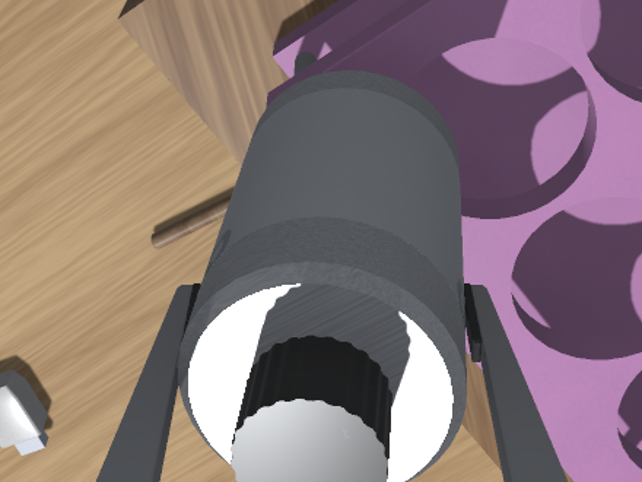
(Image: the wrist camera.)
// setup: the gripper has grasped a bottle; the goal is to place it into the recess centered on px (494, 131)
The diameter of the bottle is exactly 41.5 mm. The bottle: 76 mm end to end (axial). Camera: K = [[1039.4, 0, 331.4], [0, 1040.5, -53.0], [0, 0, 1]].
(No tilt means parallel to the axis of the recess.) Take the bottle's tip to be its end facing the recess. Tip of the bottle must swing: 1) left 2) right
1
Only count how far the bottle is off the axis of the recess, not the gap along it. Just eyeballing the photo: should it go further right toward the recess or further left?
It should go further right.
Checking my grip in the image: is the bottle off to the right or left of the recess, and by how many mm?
Left, 29.2 mm
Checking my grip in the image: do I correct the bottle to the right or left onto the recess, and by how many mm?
Right, 29.2 mm
